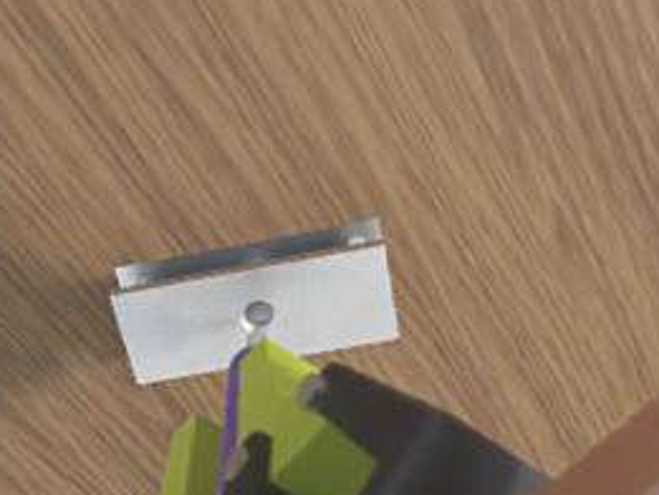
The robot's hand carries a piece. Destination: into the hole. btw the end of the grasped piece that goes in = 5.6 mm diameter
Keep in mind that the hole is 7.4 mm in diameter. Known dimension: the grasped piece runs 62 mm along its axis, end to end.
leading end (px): [257, 324]
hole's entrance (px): [258, 316]
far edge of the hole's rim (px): [258, 329]
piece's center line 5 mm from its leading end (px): [257, 335]
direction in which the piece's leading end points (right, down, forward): [0.00, -0.18, 0.98]
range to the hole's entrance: 15.5 cm
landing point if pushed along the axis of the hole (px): [257, 314]
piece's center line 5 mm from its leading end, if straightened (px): [257, 337]
